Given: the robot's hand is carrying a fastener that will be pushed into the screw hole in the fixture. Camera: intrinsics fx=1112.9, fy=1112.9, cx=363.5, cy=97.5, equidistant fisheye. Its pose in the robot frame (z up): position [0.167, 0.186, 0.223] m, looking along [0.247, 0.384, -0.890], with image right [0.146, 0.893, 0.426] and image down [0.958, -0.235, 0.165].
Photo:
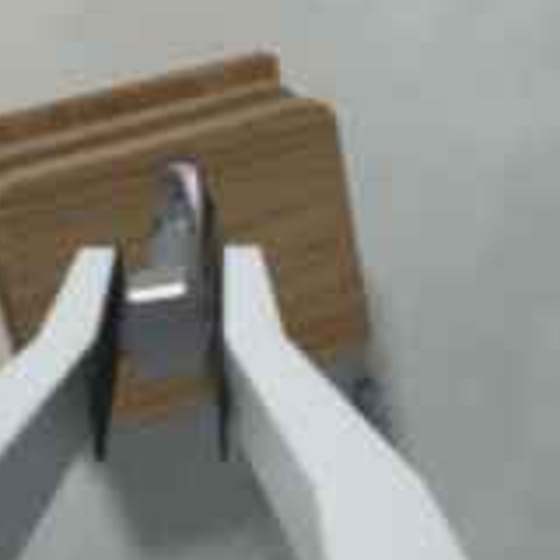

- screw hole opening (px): (190, 214)
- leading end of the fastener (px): (182, 185)
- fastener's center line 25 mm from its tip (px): (176, 241)
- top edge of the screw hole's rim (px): (189, 188)
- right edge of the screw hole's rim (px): (215, 211)
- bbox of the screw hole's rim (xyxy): [165, 188, 215, 239]
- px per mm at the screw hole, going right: 5.5
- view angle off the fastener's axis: 20 deg
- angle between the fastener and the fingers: 0 deg
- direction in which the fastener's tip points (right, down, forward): [-0.12, -0.26, 0.96]
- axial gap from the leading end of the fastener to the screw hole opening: 2.6 mm
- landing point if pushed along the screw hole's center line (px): (178, 181)
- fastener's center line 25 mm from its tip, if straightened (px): (228, 224)
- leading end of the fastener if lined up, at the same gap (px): (194, 218)

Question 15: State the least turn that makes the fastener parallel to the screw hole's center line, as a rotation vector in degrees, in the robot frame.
[-19, -2, 0]

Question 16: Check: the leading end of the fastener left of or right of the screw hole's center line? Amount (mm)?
left, 2.0 mm

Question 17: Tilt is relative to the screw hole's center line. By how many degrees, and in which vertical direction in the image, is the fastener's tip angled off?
5° up

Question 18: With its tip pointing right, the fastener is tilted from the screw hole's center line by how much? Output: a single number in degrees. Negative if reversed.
18

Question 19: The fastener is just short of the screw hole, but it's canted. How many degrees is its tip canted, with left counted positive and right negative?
-18°

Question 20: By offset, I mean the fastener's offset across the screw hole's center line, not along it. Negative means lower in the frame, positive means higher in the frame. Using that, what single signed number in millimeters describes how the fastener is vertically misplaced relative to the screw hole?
+6.1 mm

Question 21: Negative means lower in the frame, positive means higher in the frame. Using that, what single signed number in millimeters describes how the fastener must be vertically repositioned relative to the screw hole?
-6.1 mm

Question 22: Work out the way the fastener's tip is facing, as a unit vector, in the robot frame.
[-0.03, 0.33, -0.95]

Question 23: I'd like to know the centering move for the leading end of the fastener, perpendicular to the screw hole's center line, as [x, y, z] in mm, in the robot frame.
[6.3, 1.0, 0.0]
